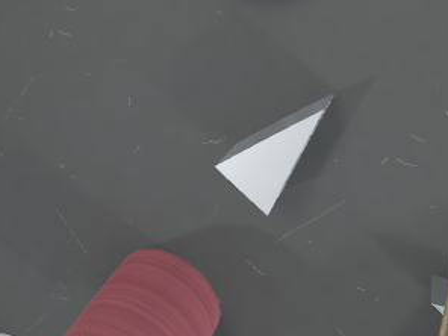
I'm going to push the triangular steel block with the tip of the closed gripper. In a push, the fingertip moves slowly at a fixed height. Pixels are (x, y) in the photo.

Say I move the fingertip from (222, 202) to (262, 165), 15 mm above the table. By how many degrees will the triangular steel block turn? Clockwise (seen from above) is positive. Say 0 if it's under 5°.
0
